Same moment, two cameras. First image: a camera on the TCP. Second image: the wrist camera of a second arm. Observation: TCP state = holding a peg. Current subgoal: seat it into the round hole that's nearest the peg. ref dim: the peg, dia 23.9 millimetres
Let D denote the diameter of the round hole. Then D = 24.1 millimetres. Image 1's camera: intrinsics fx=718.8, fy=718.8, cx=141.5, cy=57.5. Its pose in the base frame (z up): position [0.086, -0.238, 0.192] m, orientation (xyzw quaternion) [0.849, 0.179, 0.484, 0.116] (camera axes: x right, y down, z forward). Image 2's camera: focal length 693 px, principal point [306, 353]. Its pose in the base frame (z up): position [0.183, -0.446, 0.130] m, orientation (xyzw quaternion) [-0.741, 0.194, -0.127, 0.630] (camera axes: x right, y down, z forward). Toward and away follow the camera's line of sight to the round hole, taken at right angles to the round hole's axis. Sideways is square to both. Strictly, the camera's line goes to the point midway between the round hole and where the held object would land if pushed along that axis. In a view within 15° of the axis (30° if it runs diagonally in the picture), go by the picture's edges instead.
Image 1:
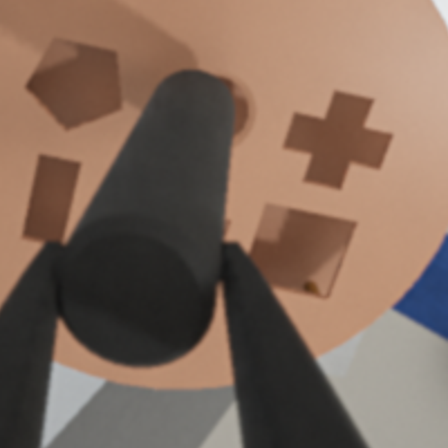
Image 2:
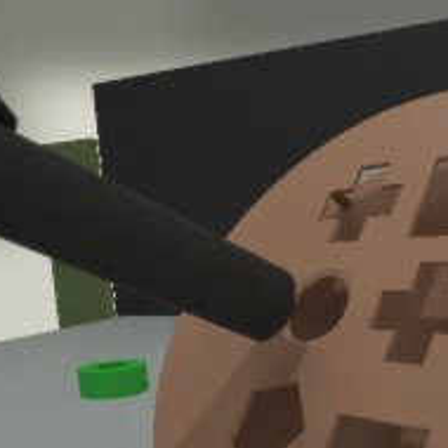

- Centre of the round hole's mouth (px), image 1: [209, 113]
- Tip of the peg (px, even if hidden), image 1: [192, 109]
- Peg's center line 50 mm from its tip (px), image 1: [173, 169]
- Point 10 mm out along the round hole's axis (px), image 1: [212, 127]
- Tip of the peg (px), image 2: [274, 307]
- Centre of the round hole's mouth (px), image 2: [315, 306]
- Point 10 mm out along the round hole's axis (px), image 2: [297, 290]
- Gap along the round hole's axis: 12 mm
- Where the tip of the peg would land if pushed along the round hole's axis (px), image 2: [296, 325]
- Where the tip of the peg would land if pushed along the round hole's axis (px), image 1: [190, 93]
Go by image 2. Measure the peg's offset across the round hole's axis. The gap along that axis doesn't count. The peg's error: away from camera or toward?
Away from the camera.
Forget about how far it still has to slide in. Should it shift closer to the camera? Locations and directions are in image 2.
Yes
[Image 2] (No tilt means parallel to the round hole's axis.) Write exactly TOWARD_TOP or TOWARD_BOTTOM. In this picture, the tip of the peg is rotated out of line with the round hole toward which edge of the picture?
TOWARD_TOP
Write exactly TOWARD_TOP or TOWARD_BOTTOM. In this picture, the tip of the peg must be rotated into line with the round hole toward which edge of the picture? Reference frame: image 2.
TOWARD_BOTTOM
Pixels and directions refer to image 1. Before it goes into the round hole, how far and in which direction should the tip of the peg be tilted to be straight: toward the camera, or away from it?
10° toward the camera
